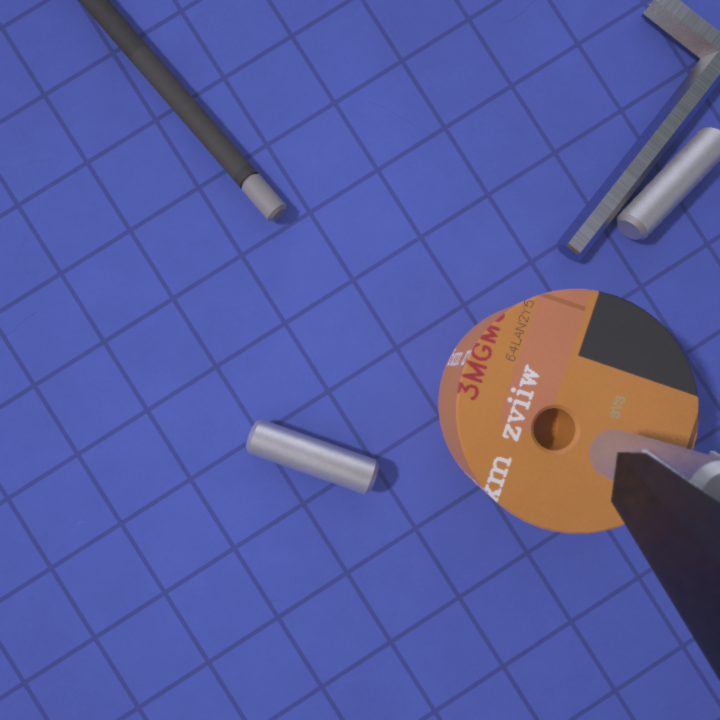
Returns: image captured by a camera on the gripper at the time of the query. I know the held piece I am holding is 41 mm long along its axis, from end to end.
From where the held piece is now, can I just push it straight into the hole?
Not yet. Shift the held piece 1.5 mm up in the image and 5.0 mm closer to the camera. Then slide it straight in.
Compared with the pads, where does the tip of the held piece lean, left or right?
right
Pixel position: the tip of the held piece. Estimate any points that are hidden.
[611, 452]
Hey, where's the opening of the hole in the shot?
[555, 429]
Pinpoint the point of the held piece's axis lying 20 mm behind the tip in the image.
[657, 470]
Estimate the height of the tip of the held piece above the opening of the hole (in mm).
22.4
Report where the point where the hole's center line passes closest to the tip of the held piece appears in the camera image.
[591, 439]
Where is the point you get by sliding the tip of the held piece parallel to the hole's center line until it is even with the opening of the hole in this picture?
[572, 440]
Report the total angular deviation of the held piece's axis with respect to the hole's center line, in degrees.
2
